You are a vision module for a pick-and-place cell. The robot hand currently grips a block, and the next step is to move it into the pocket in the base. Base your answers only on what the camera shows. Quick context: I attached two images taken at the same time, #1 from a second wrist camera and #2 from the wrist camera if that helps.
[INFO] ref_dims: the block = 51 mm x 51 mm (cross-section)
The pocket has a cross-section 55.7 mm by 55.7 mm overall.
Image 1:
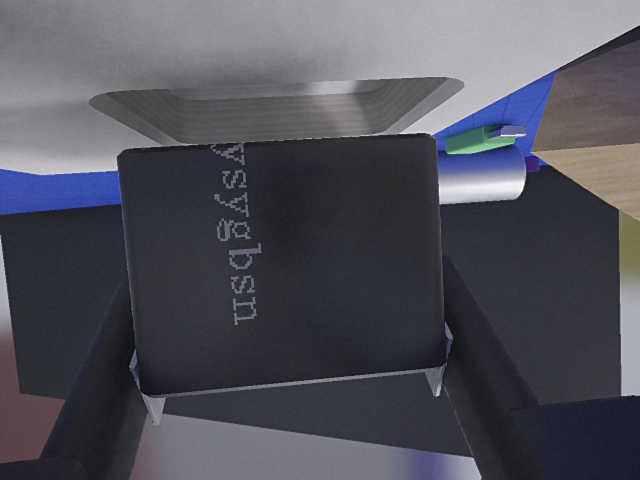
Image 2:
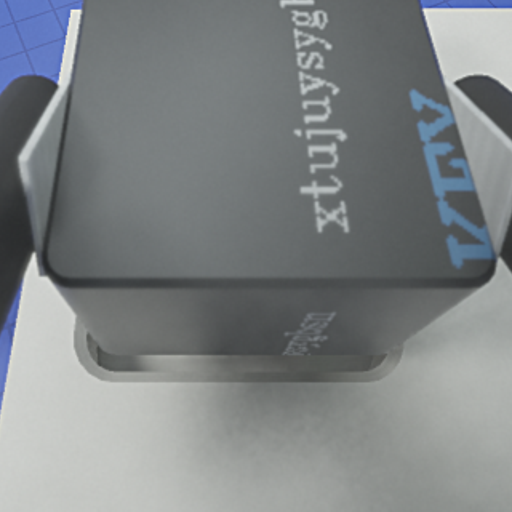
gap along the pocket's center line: 7 mm
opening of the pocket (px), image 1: (283, 126)
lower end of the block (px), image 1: (282, 160)
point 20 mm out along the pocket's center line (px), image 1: (290, 219)
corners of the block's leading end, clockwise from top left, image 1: (116, 149), (436, 132), (371, 166), (191, 177)
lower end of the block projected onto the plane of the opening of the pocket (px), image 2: (239, 227)
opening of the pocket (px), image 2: (234, 221)
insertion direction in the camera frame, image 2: [0.00, 0.55, 0.84]
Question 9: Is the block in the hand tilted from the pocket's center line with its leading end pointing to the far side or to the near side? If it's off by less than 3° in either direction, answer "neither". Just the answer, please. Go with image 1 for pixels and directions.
neither
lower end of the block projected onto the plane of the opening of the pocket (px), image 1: (279, 125)
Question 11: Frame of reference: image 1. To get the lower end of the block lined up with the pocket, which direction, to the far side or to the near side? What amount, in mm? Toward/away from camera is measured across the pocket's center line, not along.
1 mm to the far side
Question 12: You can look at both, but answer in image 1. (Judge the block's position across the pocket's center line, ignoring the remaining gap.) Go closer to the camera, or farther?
Farther.
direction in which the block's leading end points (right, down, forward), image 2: [0.00, 0.55, 0.84]
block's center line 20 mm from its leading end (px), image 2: (248, 161)
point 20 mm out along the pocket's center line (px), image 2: (240, 175)
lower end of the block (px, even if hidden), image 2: (241, 212)
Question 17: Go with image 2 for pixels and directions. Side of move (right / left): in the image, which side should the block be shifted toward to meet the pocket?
Left
